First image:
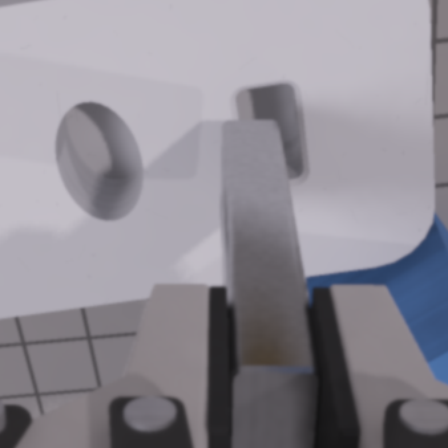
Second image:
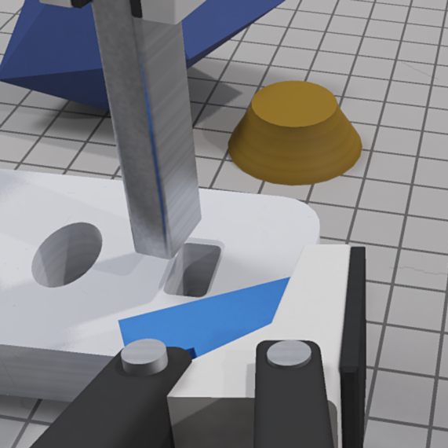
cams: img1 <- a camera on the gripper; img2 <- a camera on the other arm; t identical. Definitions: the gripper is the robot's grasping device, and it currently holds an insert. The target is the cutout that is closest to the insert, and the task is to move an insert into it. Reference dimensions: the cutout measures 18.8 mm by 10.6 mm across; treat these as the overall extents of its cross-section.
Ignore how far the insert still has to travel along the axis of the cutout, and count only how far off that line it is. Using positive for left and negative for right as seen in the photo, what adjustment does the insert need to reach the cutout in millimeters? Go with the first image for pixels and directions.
-4.4 mm
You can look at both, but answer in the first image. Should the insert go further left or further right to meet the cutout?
right
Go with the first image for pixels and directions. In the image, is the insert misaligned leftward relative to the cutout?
Yes
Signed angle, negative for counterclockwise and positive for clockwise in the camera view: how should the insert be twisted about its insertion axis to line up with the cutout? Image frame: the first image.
-9°
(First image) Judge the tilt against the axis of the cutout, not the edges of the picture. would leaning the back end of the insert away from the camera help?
yes
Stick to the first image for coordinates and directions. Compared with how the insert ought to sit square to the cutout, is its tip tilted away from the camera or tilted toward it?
Away from the camera
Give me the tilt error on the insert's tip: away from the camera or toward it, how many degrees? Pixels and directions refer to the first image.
Away from the camera, 3°
